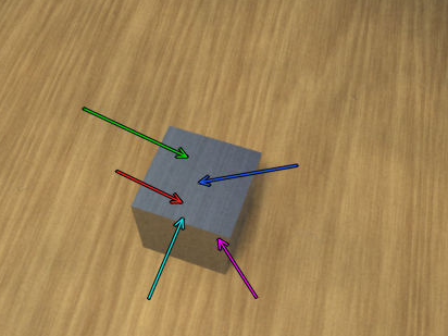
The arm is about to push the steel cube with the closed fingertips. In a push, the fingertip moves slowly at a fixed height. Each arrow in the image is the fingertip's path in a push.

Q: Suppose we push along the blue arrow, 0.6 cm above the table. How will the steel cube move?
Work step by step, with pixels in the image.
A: The push goes from [296, 165] to [200, 182].
In the image, it goes mostly left.
The center of mass is at [198, 203]. Projected to the push's height, it's at [198, 217].
The push's line passes above the center of mass.
Pushing left, above the center of mass, turns it counterclockwise.
Answer: It slides, and turns counterclockwise by about 10° (seen from above).
